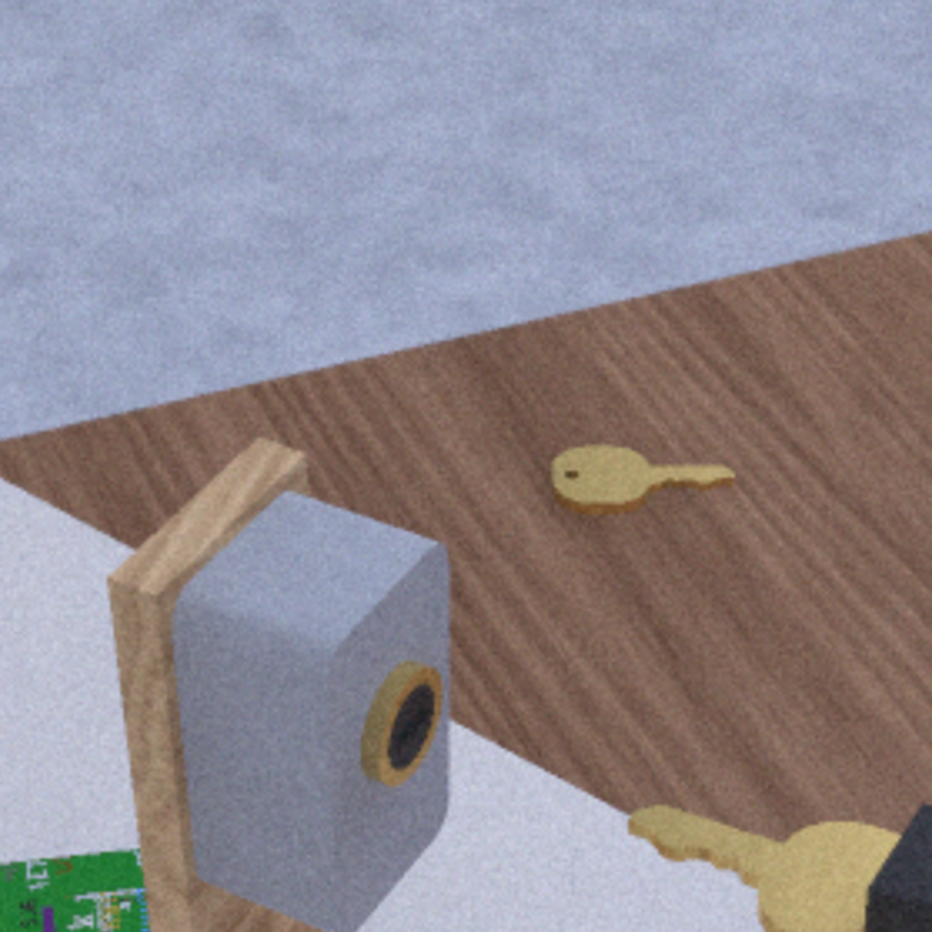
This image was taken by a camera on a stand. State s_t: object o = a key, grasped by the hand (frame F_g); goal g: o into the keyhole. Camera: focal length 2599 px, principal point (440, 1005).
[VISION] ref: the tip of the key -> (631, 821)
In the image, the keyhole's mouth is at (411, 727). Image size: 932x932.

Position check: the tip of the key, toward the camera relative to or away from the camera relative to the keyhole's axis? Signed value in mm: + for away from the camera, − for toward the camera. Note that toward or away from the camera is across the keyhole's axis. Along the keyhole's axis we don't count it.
-1
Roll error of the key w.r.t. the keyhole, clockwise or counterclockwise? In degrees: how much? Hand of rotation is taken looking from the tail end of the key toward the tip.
Hard to tell from this view: probably between 10° clockwise and 19° counterclockwise. A closer look or another angle would help.
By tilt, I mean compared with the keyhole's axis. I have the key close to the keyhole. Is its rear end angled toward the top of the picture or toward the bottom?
Top
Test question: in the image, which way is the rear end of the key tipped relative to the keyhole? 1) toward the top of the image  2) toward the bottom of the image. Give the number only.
1
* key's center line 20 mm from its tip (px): (750, 860)
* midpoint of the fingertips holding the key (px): (890, 901)
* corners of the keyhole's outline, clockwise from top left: (425, 704), (425, 718), (397, 750), (397, 735)
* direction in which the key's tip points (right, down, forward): [-0.87, -0.32, 0.38]
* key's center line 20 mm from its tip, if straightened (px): (749, 866)
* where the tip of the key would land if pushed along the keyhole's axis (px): (405, 736)
